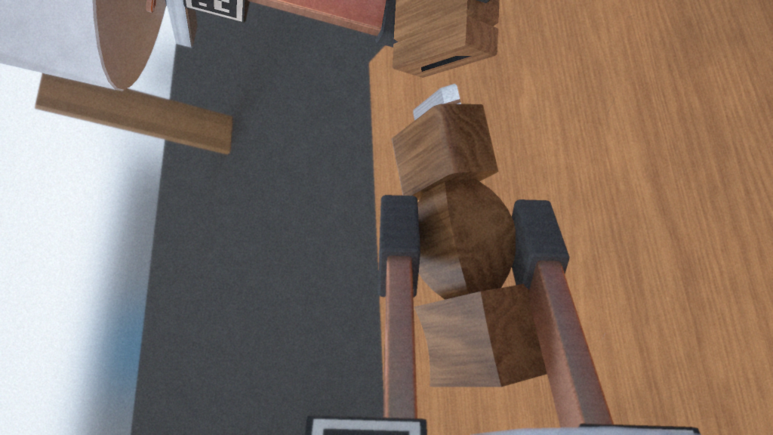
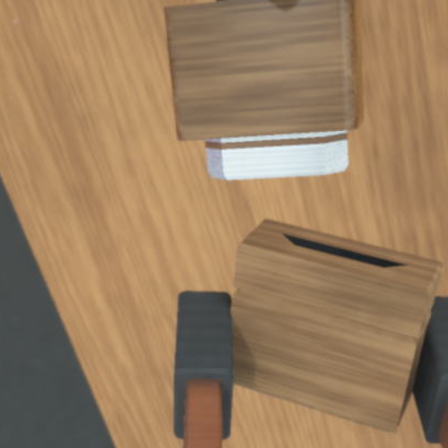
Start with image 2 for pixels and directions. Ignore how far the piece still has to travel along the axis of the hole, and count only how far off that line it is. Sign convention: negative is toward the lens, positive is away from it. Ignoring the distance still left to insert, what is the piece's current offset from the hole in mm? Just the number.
-7.8
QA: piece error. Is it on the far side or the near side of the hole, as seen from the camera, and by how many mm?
Near side, 7.8 mm
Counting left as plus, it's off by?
9.9 mm
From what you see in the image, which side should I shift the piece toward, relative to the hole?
The right
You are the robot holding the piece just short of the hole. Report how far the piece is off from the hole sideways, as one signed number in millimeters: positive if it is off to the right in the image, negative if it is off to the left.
-9.9 mm
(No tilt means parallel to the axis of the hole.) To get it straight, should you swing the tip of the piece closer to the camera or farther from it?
farther
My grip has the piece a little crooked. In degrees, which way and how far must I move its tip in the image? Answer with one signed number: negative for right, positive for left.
11°
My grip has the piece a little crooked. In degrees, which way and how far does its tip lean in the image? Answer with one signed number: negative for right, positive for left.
-11°
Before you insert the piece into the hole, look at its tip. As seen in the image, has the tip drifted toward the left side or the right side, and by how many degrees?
The right side, 11 degrees
